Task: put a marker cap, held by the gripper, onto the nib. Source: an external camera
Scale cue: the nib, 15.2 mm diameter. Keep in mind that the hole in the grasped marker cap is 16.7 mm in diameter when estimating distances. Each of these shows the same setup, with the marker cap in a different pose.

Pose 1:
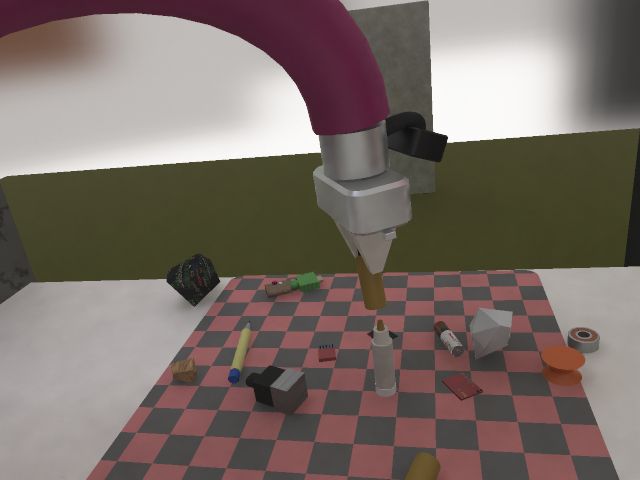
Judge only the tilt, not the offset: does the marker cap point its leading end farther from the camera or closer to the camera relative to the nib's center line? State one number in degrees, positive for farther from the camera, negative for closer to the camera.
-11
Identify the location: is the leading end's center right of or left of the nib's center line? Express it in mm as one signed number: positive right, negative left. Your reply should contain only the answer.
-2
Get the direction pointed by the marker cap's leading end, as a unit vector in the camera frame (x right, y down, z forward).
[0.21, 0.96, 0.19]

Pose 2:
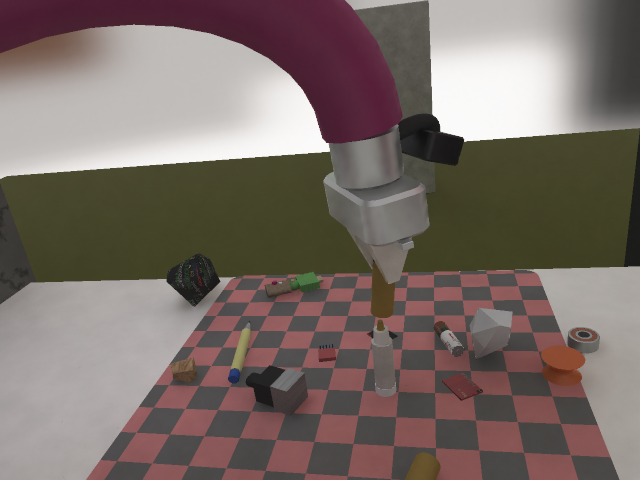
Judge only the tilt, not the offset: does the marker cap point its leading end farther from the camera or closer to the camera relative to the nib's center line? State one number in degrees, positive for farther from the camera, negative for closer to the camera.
1
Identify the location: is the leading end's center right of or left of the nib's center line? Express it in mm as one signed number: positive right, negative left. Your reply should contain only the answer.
2
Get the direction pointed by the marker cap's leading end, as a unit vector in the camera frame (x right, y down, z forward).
[0.01, 0.91, 0.42]

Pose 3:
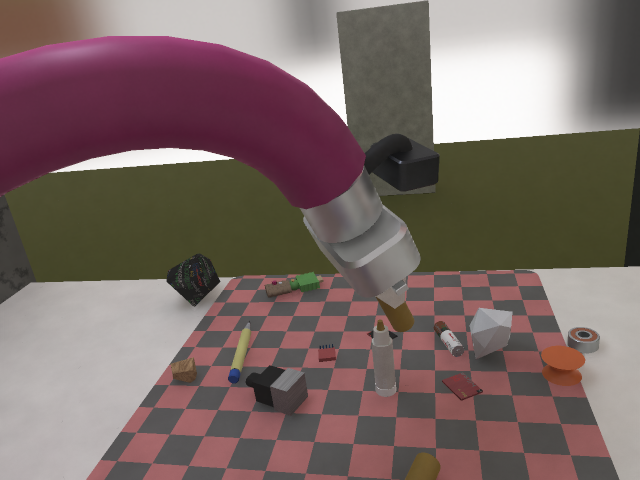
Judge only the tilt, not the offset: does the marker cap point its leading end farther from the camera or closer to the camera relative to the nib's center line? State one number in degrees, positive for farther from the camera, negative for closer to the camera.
17
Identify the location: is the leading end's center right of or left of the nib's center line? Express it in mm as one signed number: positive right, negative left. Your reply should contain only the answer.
21
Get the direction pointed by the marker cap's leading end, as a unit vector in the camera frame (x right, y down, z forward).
[0.42, 0.70, 0.57]

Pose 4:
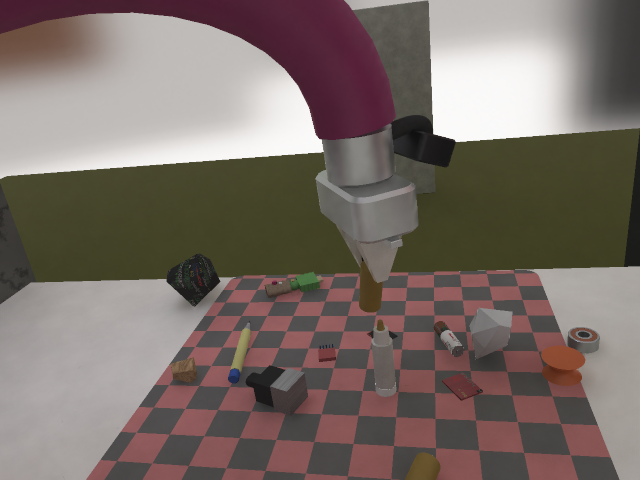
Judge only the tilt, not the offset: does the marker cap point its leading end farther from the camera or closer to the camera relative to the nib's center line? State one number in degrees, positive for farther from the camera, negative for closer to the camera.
14
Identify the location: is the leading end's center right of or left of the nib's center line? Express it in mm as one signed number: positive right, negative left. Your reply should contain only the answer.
-8
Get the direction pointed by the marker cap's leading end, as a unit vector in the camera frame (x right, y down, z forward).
[0.01, 0.80, 0.60]

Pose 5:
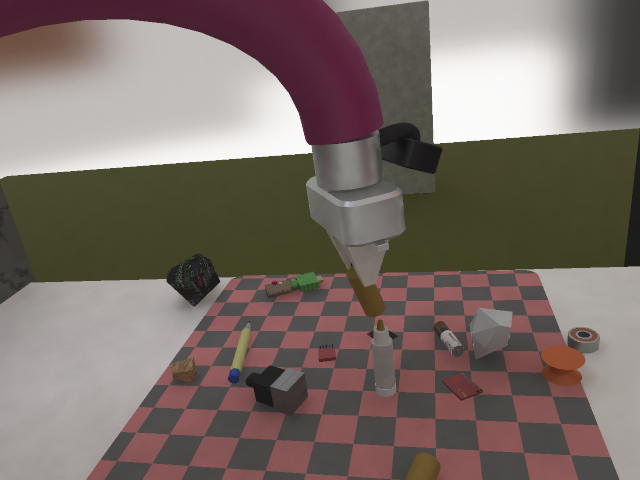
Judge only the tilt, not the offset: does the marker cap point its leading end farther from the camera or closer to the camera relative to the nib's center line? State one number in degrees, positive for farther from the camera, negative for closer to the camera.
10
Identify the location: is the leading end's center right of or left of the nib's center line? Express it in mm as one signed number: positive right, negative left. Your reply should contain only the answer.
-3
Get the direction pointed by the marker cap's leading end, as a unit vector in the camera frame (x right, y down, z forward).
[0.39, 0.78, 0.49]

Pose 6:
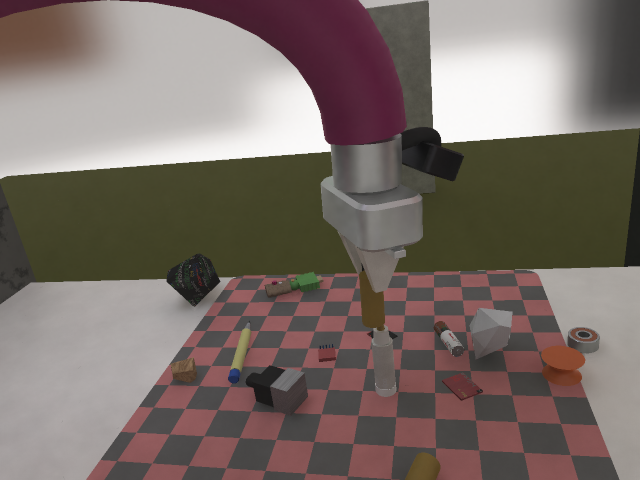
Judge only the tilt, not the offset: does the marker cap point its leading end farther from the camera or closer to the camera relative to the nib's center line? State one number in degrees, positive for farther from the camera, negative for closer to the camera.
-1
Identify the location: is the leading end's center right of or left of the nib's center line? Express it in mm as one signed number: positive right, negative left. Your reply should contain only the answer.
-6
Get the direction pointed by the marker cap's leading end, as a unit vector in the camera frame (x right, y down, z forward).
[0.09, 0.93, 0.37]

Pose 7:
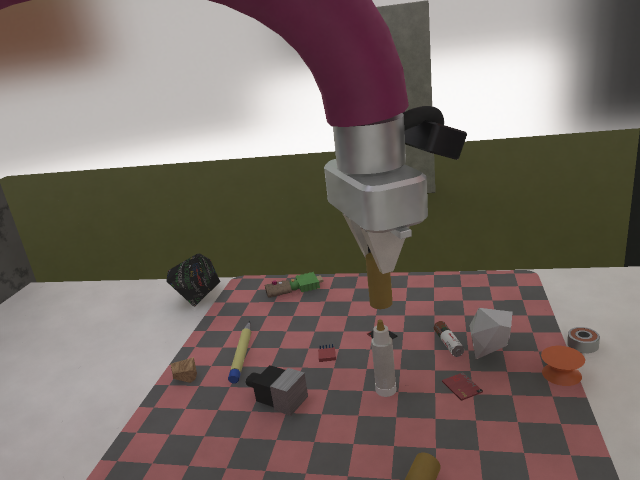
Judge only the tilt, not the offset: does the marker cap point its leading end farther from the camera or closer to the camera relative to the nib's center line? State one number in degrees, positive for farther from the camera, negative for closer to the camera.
0
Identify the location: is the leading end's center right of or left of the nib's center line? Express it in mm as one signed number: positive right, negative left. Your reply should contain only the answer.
2
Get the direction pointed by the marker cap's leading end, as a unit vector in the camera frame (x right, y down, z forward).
[0.12, 0.91, 0.39]
